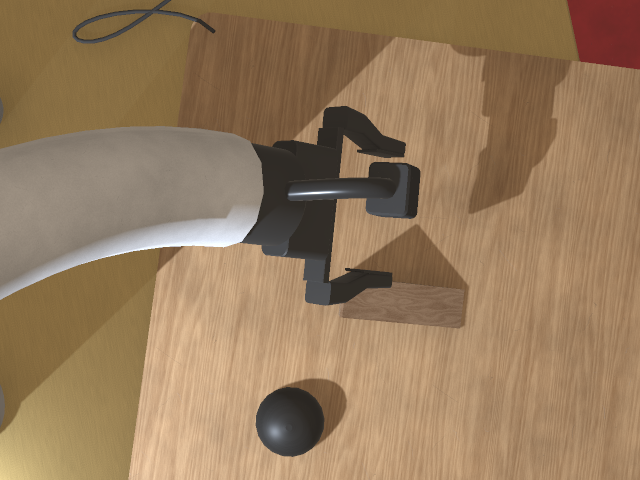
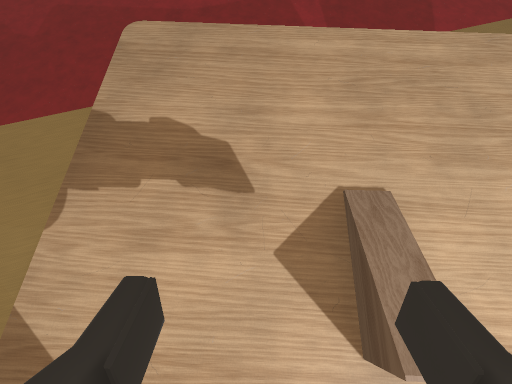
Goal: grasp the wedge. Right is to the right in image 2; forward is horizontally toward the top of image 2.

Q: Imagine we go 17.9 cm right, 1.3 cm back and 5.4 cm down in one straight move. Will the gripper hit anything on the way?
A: Yes
